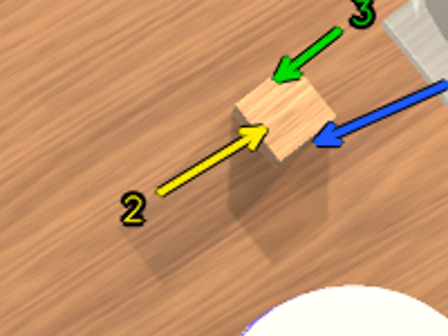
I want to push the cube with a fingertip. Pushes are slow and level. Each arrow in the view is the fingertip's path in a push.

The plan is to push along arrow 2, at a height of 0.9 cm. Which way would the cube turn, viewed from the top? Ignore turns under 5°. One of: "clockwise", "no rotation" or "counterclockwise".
no rotation
